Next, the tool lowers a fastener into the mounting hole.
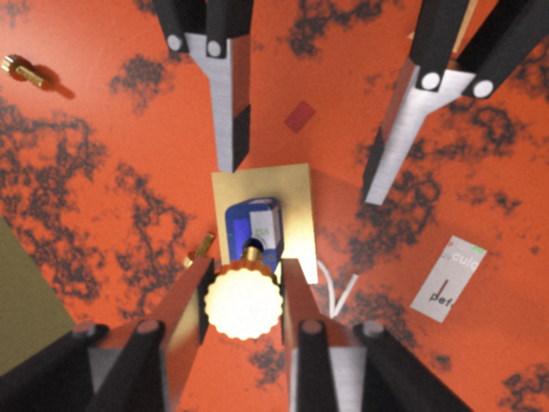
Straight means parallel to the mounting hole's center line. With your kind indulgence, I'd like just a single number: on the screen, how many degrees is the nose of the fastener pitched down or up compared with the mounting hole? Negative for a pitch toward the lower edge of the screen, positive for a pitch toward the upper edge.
+5.0°

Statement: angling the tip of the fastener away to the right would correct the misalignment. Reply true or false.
true

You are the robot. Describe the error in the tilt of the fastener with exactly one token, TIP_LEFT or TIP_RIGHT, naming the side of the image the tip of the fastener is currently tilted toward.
TIP_LEFT

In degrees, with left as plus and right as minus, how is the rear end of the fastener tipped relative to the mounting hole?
-9.6°

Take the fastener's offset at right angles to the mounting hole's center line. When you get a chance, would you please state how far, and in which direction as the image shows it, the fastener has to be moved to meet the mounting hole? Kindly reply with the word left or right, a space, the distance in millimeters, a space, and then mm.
left 2 mm

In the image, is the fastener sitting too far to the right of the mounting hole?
Yes

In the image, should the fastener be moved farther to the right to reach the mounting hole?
No

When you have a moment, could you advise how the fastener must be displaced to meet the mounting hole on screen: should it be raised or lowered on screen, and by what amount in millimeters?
Raised, 1 mm
